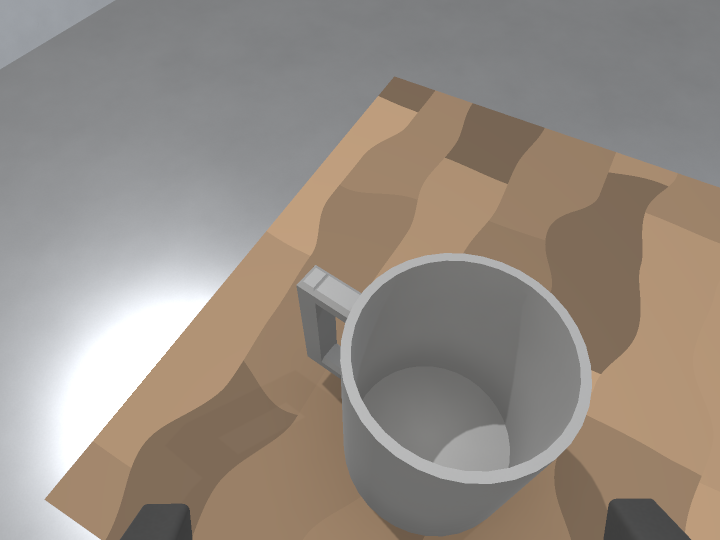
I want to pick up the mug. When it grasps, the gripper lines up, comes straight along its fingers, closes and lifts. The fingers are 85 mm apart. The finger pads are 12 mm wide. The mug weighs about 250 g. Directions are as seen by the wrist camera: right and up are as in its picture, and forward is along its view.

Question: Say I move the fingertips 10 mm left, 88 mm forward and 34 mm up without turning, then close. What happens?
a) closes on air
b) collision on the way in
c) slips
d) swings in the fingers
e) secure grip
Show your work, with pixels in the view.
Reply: Open fingertips: [240, 319] and [469, 318]
Their height above the table: 85 mm
Way in: clear.
The fingers overlap it by 26 mm from their tips.
Width at the pads: 10 mm
Once gripped, the pads press on it about 5° from head-on.
Weight: about 250 g
Center of mass: [428, 403]
The pads can hold that.
Answer: e
